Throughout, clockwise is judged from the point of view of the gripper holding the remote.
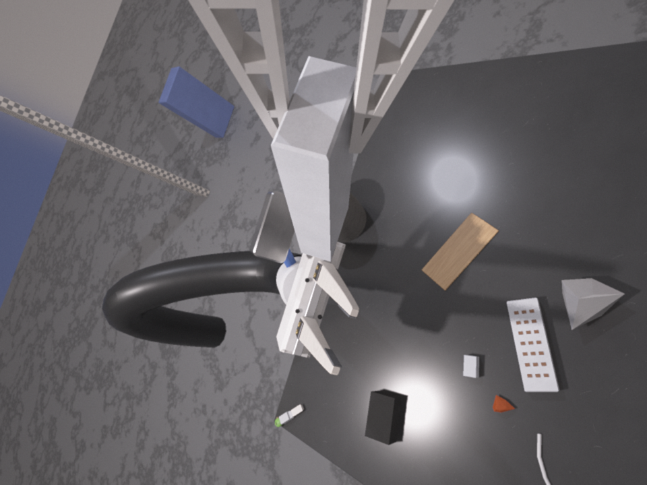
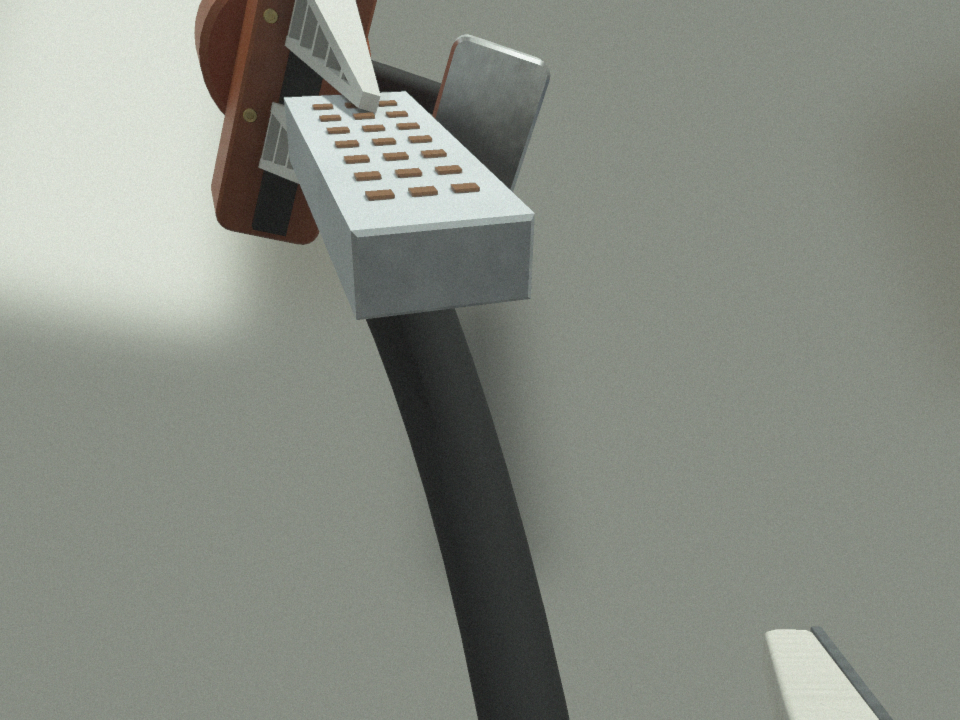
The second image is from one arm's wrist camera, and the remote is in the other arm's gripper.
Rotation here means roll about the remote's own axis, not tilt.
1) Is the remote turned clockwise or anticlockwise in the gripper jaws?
clockwise
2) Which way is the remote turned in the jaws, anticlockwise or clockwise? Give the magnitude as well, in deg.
18.1 degrees clockwise
